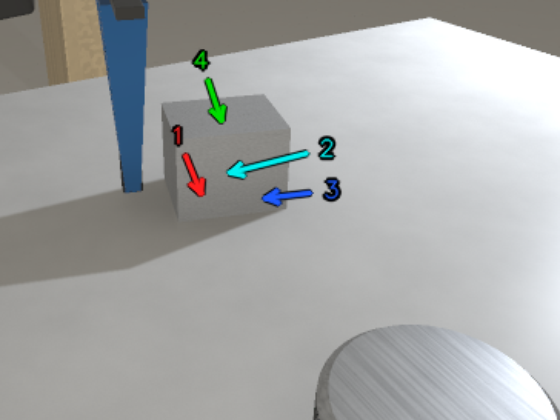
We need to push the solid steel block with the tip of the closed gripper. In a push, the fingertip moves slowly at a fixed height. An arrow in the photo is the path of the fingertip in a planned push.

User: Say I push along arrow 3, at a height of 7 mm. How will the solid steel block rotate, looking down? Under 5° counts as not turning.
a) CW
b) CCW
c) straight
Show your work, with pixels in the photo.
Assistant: The push goes from (309, 193) to (265, 198).
In the photo, it goes mostly left.
The center of mass is at (223, 155). Projected to the push's height, it's at (223, 184).
The push's line passes below the center of mass.
Pushing left, below the center of mass, turns it clockwise.
Answer: a
